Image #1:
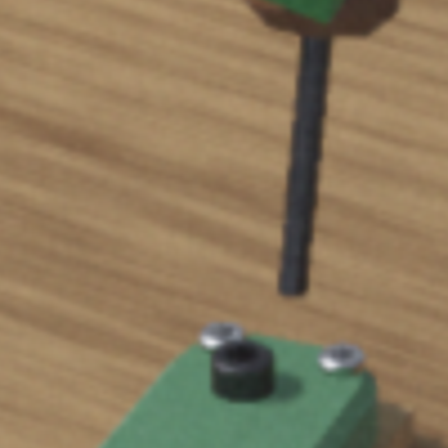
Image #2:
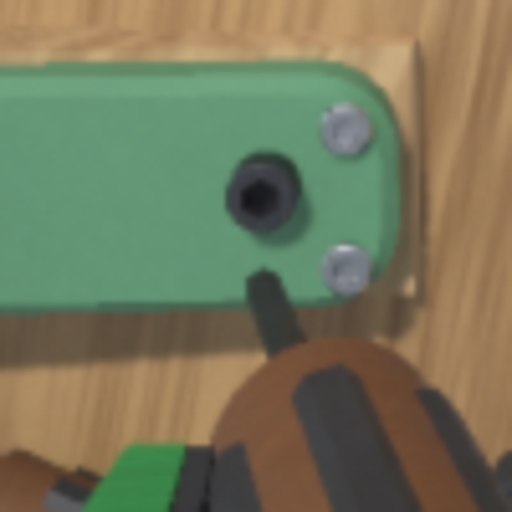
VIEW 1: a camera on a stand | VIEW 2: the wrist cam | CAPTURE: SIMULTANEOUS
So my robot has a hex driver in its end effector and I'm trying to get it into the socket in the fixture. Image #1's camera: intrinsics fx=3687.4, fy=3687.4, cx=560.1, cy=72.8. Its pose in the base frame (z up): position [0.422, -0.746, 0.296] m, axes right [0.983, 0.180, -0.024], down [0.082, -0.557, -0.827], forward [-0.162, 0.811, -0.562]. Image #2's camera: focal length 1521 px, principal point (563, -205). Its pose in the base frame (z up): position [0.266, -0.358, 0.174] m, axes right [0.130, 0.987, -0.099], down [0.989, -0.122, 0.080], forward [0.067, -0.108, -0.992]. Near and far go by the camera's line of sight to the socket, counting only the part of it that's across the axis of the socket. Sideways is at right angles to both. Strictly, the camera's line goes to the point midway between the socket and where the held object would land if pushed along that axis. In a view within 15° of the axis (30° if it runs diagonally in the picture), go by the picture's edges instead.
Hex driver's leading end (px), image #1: (291, 295)
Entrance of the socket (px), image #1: (242, 353)
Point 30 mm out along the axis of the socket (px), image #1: (239, 130)
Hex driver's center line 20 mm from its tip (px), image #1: (307, 131)
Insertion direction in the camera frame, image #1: [-0.02, 0.90, 0.44]
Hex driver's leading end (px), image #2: (262, 284)
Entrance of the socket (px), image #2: (260, 199)
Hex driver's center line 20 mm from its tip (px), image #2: (294, 369)
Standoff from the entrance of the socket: 8.5 mm
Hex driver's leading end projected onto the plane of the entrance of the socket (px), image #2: (273, 252)
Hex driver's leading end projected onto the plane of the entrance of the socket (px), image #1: (292, 357)

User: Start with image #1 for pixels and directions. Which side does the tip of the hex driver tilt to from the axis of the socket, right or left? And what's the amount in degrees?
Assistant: 6° left

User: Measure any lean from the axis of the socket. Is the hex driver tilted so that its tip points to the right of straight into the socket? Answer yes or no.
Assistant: no

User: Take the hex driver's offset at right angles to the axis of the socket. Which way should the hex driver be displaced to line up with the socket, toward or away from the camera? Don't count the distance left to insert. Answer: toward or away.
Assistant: away

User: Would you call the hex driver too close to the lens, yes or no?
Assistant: Yes

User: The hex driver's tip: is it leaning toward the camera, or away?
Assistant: toward

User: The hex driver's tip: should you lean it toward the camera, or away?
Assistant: away

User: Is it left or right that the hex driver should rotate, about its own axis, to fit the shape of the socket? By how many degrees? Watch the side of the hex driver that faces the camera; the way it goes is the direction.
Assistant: Hard to tell from this view: somewhere between 14° left and 19° right. A closer look or another angle would help.

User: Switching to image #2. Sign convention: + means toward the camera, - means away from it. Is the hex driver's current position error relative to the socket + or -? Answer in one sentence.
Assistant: The error is -.

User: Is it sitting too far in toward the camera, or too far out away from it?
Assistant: Too far out away from it

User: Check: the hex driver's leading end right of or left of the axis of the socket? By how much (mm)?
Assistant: 3.4 mm right

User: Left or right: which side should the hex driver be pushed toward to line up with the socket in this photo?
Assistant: left
